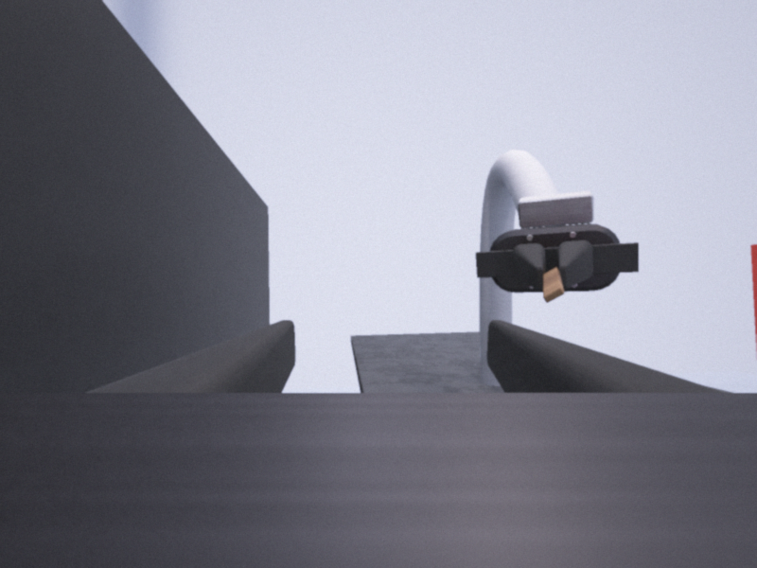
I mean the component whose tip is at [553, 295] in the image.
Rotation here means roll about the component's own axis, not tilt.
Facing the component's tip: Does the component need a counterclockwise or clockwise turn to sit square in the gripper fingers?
Clockwise

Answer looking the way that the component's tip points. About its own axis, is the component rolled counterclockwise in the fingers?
No

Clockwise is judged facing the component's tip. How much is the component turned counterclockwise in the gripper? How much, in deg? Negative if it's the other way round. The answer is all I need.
29
